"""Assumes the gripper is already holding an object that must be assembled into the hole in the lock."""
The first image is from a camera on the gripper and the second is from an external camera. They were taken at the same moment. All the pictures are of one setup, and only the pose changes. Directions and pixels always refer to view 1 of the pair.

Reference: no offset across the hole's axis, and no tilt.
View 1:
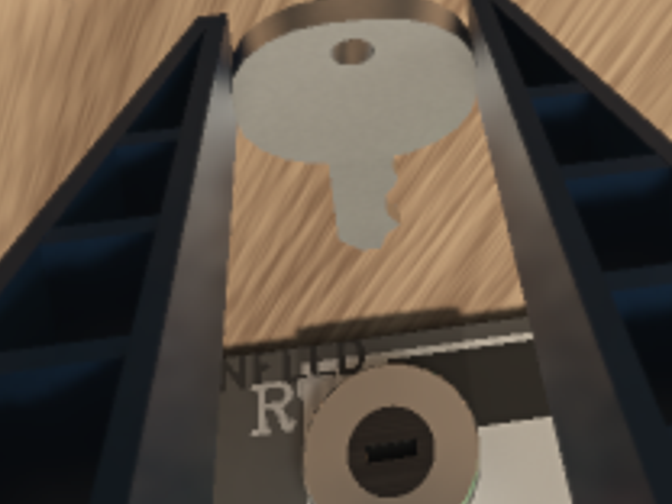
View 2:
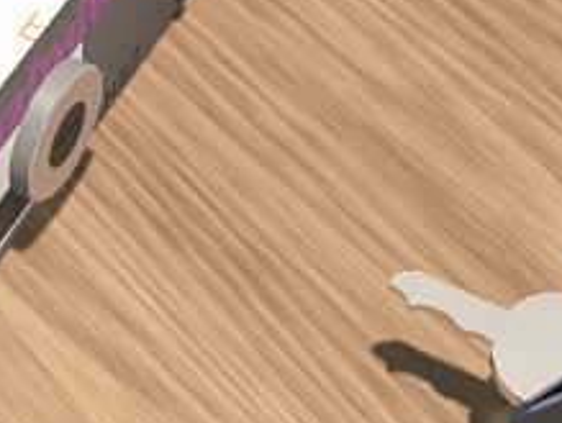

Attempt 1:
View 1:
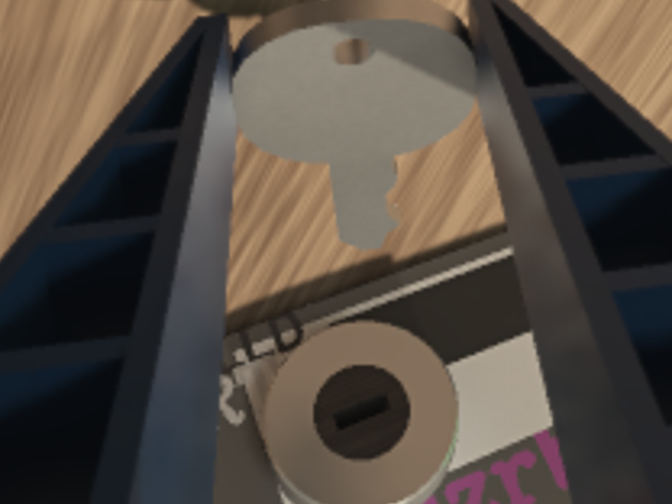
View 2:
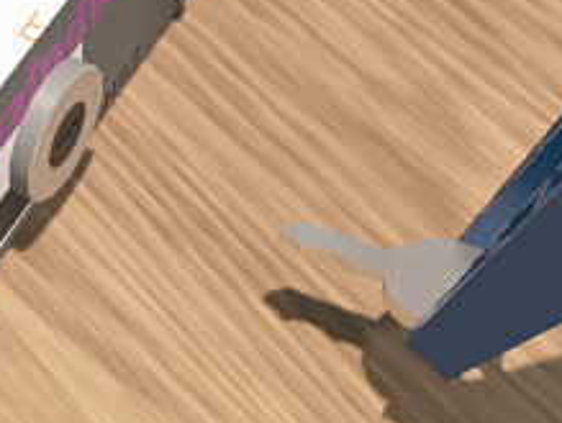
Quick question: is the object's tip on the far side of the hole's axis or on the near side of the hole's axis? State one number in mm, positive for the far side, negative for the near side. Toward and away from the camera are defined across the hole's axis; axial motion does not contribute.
0.0

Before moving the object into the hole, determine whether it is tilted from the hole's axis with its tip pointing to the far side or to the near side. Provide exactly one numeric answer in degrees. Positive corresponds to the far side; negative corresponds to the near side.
3
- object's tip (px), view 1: (370, 241)
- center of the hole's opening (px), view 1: (361, 411)

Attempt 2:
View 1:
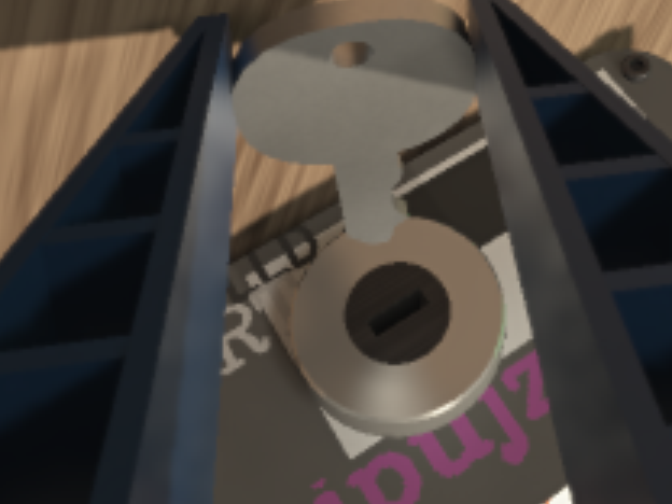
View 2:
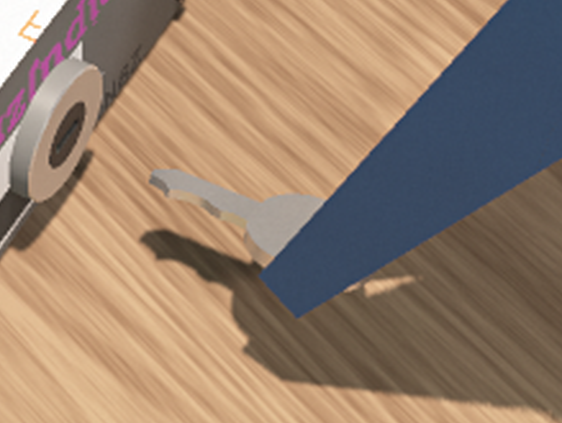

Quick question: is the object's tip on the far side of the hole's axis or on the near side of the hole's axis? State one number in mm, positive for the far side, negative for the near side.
1.3

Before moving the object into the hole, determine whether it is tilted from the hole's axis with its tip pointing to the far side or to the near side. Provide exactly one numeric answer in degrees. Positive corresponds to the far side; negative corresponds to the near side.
2
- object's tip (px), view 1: (379, 235)
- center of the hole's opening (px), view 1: (397, 312)

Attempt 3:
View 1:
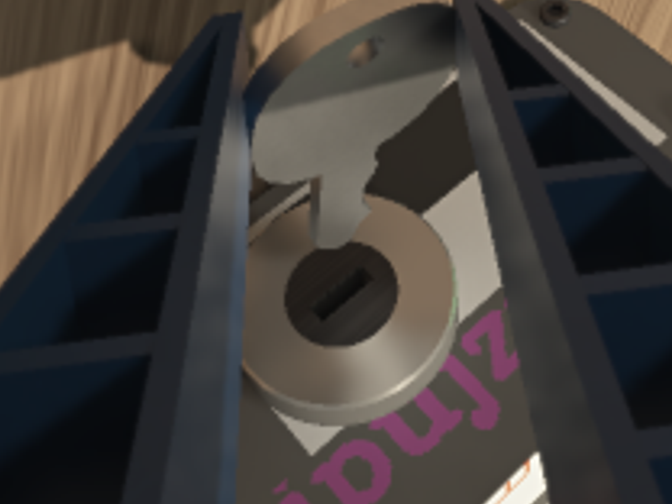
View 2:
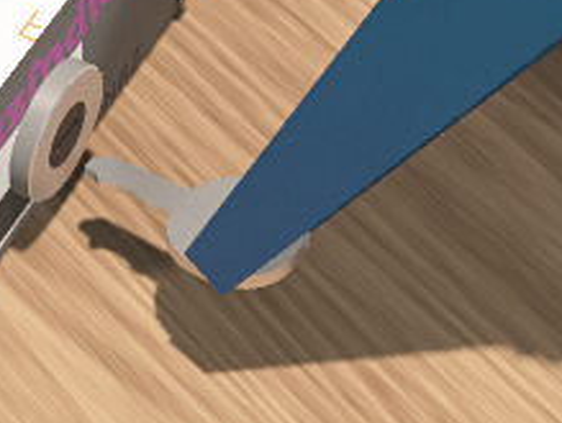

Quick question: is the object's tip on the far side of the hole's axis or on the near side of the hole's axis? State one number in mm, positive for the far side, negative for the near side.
3.5

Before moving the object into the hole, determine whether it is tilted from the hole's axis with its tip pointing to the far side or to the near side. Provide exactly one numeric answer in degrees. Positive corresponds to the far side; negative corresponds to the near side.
5
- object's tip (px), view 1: (338, 238)
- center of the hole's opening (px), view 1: (341, 292)
